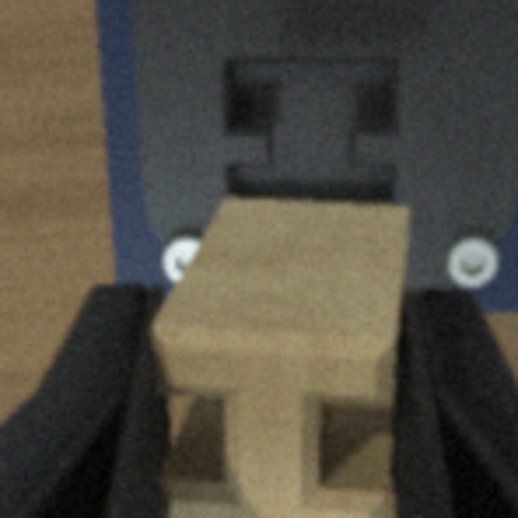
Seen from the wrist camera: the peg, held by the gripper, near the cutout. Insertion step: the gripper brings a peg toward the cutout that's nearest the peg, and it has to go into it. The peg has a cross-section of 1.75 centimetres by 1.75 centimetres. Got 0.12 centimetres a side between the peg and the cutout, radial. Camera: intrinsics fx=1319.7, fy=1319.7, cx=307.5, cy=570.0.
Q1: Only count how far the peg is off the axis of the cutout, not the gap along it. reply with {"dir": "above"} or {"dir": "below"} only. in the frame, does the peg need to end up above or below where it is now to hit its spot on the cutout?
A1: {"dir": "above"}
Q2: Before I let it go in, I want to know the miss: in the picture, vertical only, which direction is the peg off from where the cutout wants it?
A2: Down
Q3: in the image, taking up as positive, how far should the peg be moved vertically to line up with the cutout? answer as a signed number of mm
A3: +3.7 mm
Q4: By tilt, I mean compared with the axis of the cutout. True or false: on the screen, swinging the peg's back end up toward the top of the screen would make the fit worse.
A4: True
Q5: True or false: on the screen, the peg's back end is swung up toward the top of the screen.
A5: True
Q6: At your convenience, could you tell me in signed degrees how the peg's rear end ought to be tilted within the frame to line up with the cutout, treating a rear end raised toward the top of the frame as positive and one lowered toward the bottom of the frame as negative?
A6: -2°
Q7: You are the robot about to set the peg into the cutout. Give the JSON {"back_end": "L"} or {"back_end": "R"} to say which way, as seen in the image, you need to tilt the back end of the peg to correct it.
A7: {"back_end": "R"}
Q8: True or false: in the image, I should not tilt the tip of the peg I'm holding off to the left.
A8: False
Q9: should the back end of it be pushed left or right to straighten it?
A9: right
